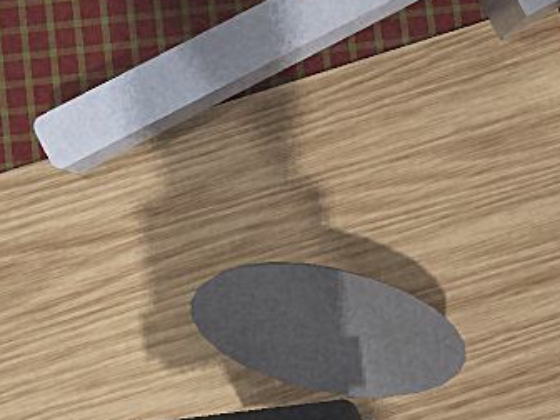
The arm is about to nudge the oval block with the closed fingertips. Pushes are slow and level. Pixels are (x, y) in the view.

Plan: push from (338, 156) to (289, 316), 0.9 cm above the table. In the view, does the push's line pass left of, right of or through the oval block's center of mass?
Left of it

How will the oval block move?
It slides, and turns counterclockwise by about 25° (seen from above).
